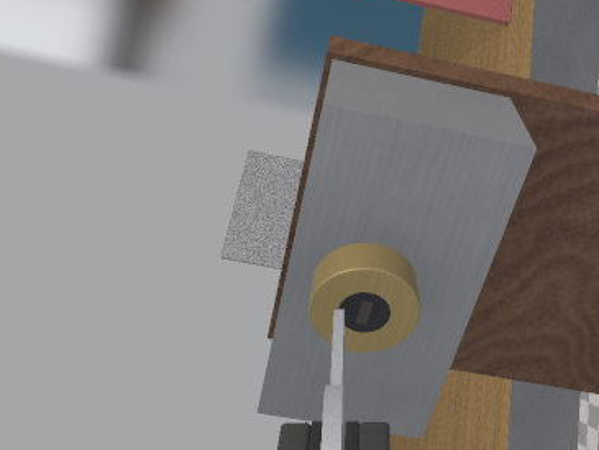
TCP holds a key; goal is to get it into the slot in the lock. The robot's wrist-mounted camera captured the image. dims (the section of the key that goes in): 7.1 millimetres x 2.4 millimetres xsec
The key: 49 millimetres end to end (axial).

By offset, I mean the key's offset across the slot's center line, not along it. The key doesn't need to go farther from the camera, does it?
Yes, it does.
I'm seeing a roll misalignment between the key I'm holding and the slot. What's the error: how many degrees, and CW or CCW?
14° CCW
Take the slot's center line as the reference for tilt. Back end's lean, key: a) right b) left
a
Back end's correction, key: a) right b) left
b
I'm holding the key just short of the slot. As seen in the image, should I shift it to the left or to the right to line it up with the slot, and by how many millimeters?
To the right, 6 mm
